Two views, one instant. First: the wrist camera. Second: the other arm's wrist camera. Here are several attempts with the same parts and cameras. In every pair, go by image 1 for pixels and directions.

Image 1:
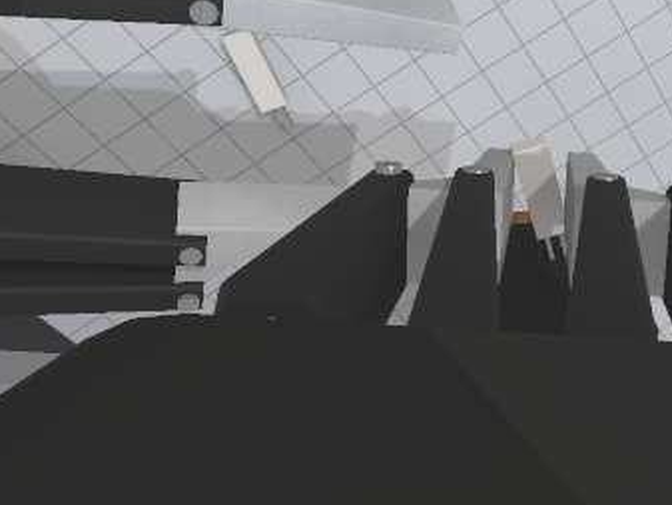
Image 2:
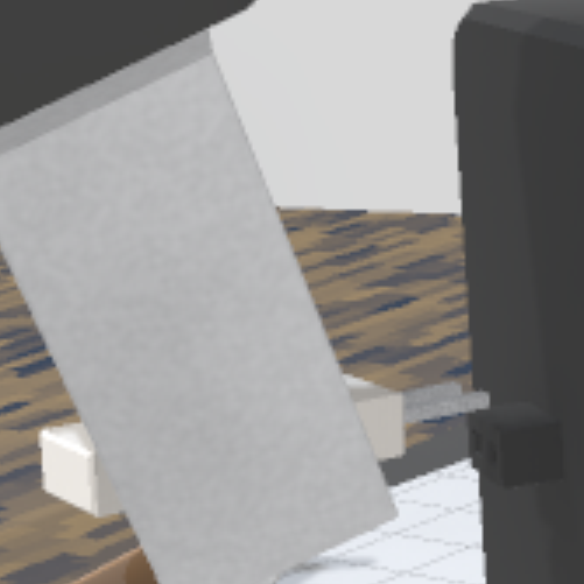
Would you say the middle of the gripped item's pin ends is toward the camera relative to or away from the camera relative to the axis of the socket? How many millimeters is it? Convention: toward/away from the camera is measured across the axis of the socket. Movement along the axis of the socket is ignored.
4.2 mm toward

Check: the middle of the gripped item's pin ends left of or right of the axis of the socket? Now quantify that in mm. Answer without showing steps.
1.0 mm right

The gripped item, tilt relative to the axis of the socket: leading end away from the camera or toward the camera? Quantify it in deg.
6° away

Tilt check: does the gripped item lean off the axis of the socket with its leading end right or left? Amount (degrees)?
15° right

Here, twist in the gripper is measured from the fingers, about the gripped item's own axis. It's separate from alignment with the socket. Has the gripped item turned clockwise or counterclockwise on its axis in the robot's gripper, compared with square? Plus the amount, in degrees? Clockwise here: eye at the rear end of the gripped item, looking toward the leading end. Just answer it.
13° counterclockwise

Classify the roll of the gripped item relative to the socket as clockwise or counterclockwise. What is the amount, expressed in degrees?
2° clockwise

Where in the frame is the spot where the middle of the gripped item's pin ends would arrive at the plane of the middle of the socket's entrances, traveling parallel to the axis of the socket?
(559, 258)

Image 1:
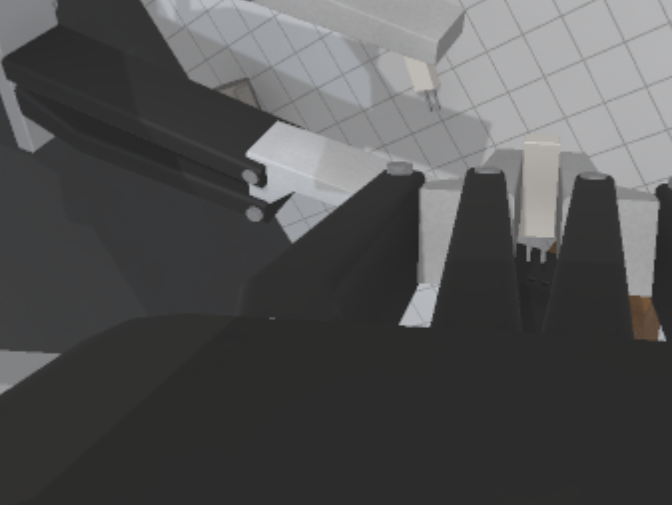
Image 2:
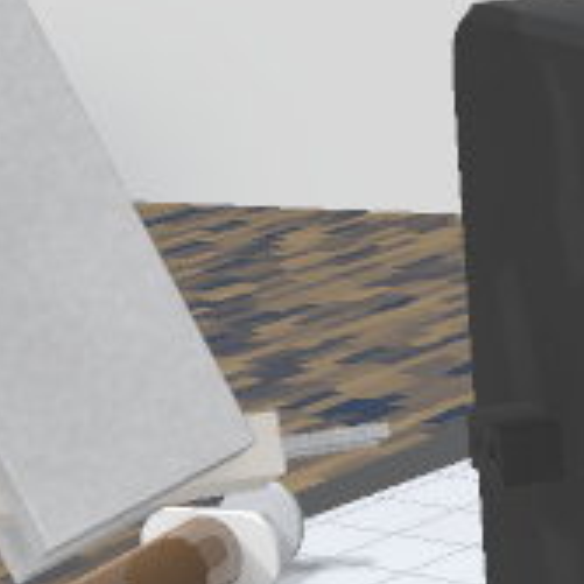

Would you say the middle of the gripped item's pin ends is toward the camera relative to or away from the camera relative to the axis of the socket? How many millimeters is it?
2.1 mm toward

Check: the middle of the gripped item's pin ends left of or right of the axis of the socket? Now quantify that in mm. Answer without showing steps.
0.9 mm left

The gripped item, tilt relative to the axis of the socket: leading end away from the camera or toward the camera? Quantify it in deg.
0°

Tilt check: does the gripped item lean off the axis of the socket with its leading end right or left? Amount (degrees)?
0°

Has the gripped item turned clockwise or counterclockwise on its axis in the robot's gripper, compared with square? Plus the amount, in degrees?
0°

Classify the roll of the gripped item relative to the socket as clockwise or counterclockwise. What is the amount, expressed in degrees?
22° counterclockwise

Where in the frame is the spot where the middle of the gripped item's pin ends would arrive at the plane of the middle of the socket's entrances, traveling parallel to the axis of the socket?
(534, 286)
